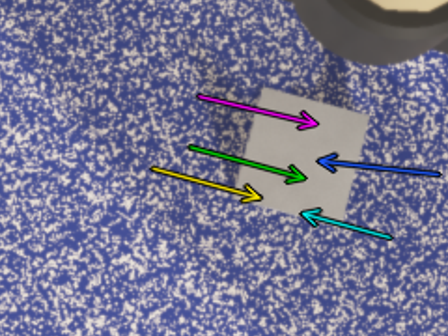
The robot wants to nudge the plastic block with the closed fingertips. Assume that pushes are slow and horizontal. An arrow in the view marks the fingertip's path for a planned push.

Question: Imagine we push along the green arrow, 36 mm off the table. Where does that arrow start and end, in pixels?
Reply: From (190, 147) to (303, 178)

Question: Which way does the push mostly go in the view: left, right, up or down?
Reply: right

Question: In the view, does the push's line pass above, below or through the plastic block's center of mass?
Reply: Below it

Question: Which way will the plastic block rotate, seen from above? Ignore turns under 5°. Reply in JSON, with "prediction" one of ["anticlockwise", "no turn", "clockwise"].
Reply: {"prediction": "anticlockwise"}
